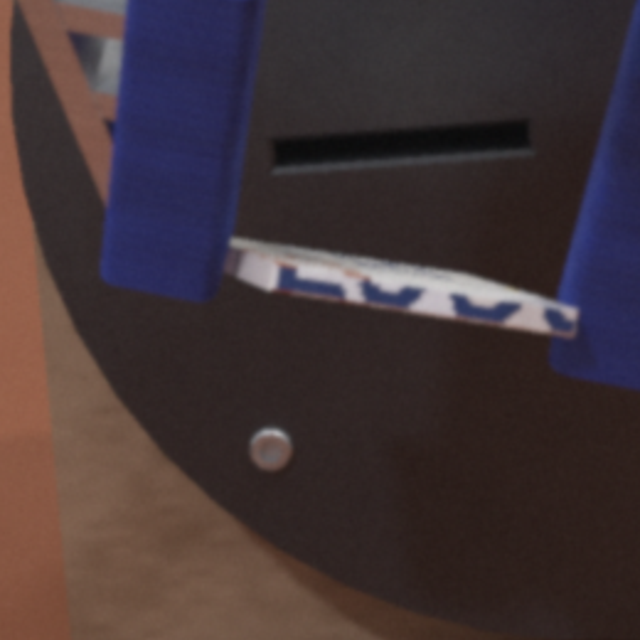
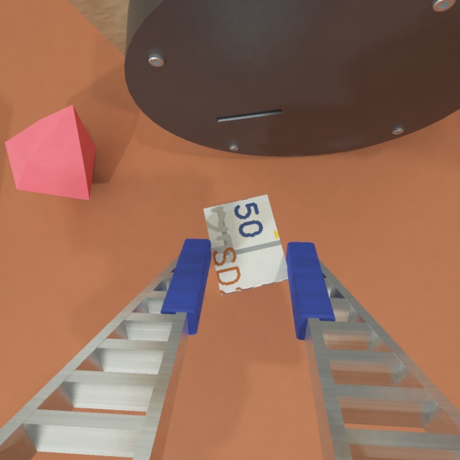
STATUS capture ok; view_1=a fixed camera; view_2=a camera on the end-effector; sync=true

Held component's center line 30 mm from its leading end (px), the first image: (419,297)
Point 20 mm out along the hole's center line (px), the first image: (394,195)
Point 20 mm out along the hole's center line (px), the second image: (247,168)
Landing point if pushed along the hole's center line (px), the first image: (347,180)
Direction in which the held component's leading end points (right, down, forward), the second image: [-0.21, -0.91, 0.35]

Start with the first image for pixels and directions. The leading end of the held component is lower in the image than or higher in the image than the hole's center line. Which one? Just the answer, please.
Lower

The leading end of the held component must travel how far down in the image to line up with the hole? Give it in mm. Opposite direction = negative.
-3.3
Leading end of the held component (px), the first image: (330,266)
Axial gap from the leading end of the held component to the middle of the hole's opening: 31.8 mm

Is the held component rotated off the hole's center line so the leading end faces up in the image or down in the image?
Down

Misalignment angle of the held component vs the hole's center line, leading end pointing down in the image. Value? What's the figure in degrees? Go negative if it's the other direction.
9.7

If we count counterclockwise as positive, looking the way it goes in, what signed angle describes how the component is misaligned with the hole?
-15.7°

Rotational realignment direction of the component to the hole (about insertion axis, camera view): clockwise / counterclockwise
counterclockwise

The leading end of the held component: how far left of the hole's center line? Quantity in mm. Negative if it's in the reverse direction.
5.2

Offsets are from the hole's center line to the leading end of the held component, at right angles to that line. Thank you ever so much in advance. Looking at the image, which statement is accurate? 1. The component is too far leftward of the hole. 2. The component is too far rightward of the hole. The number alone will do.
1
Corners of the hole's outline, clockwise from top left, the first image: (272,142), (528,123), (530,150), (274,169)
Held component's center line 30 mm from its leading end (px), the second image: (254,280)
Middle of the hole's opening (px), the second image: (248,115)
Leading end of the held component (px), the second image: (235,202)
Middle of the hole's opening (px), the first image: (401,146)
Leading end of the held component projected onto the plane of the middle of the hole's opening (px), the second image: (236,120)

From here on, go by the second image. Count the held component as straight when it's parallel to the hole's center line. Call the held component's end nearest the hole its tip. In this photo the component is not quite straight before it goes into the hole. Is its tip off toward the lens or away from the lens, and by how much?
Away from the lens, 13.4°

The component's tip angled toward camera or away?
away

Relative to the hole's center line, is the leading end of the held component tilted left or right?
Left

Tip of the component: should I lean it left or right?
Right.
